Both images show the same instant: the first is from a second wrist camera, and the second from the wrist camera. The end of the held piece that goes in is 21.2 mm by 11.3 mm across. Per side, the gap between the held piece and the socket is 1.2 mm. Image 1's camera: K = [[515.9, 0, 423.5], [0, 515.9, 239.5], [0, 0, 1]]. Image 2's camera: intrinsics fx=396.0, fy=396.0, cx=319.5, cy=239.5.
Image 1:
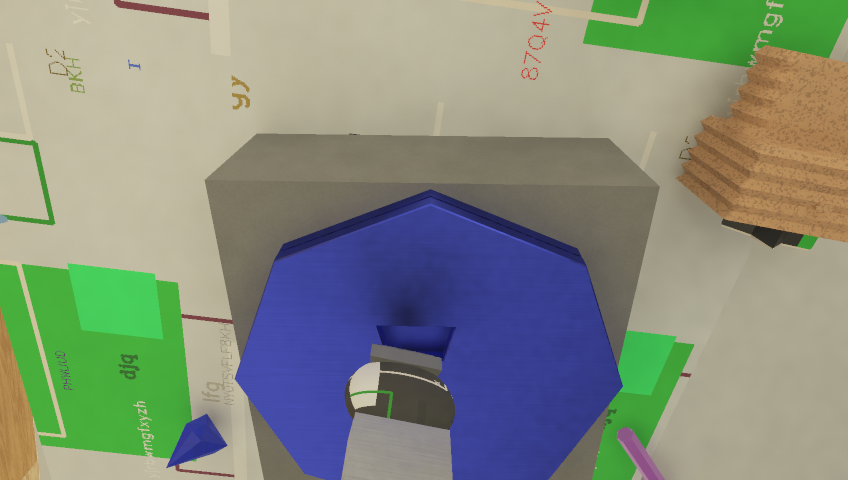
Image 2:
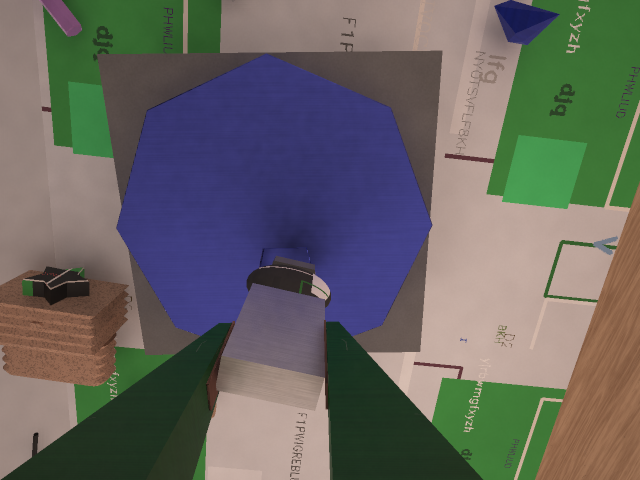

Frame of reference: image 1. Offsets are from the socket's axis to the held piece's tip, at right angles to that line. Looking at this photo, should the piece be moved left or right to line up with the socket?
It should be moved right.
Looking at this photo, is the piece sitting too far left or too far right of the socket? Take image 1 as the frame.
It's sitting too far left.
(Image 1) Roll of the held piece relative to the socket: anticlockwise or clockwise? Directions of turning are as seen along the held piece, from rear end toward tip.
clockwise
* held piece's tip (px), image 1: (403, 357)
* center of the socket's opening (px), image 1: (415, 344)
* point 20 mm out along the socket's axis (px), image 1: (413, 389)
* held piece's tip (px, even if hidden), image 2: (293, 269)
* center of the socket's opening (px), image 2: (285, 264)
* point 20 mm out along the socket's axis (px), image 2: (281, 282)
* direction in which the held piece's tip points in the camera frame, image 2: [0.02, -0.31, 0.95]
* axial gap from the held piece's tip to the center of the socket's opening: 6.4 mm
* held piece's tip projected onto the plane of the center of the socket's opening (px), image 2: (294, 264)
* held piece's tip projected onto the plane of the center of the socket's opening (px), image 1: (404, 344)
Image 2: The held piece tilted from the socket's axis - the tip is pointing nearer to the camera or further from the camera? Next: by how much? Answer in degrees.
nearer, 1°
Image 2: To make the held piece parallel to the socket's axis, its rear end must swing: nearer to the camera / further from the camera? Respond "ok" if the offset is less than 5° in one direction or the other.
ok
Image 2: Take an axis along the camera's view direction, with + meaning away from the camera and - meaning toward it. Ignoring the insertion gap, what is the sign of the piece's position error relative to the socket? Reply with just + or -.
-
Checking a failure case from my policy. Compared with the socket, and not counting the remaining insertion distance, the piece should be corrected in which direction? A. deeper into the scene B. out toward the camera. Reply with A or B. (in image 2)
A
